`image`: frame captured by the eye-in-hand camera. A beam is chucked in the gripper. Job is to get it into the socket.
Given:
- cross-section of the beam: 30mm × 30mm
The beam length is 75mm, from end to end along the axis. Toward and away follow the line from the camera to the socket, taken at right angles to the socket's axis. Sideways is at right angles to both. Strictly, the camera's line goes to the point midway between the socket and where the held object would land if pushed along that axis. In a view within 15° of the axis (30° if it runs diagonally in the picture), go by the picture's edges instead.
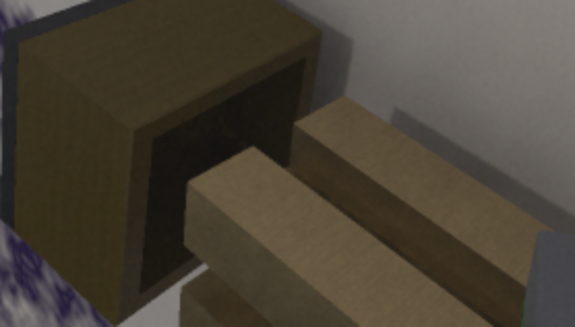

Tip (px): [266, 211]
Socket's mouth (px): [228, 168]
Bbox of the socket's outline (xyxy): [139, 56, 306, 295]
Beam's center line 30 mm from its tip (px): [401, 320]
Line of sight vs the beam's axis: 57°
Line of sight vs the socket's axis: 58°
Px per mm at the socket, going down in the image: 6.7
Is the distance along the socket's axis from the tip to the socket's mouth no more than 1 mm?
No
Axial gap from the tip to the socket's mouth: 11.8 mm
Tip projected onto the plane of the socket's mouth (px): [217, 174]
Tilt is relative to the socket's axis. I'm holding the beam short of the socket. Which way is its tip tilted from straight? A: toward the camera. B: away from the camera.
B
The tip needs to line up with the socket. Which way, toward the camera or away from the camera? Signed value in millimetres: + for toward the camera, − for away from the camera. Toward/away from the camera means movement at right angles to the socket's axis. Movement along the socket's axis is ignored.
-1.4
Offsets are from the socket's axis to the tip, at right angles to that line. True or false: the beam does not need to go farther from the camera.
False
